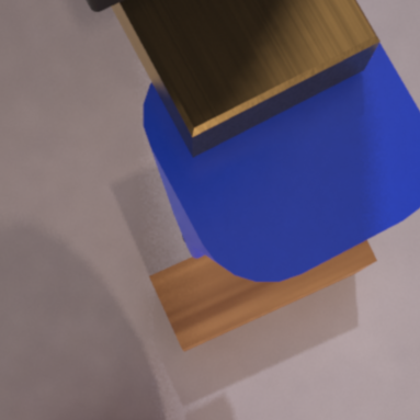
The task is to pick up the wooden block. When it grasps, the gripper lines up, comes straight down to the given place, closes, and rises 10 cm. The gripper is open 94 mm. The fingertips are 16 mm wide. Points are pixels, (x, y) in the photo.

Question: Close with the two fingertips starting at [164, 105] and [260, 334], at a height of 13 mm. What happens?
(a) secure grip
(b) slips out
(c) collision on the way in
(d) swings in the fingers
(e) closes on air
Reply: a
